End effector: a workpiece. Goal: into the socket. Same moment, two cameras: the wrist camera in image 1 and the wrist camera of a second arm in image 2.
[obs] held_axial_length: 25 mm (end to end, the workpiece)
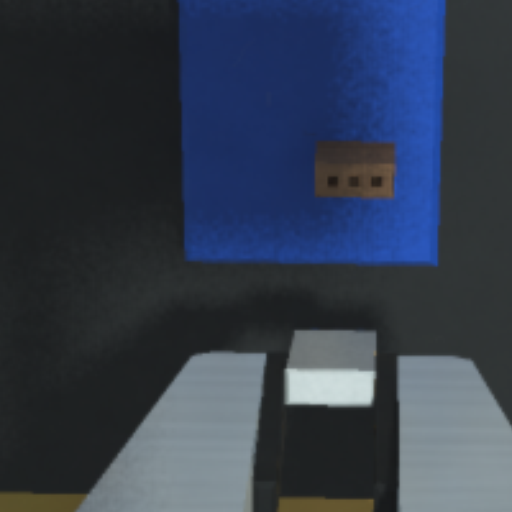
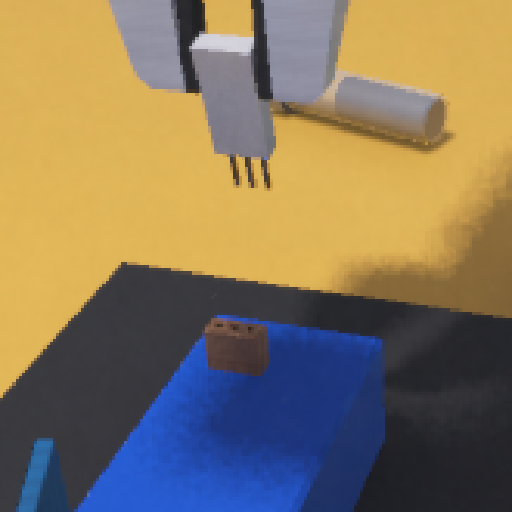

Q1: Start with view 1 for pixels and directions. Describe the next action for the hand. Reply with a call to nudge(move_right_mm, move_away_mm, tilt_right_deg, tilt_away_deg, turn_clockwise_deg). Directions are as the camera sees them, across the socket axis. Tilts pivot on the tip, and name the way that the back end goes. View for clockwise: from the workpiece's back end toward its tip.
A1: nudge(1.1, -9.8, 1, 13, 0)
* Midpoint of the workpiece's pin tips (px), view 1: [337, 332]
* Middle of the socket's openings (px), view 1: [354, 181]
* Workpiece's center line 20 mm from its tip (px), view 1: [331, 376]
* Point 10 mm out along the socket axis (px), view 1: [353, 215]
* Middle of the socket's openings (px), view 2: [234, 326]
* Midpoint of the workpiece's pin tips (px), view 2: [253, 186]
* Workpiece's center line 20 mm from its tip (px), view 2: [230, 72]
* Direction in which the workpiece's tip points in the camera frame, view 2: [0.10, 0.57, 0.81]
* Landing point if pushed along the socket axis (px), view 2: [264, 296]
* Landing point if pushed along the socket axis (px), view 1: [341, 258]
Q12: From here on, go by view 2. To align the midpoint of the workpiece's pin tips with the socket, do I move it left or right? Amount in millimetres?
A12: Left, 5.4 mm
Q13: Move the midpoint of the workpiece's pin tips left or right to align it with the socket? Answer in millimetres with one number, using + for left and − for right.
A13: 5.4
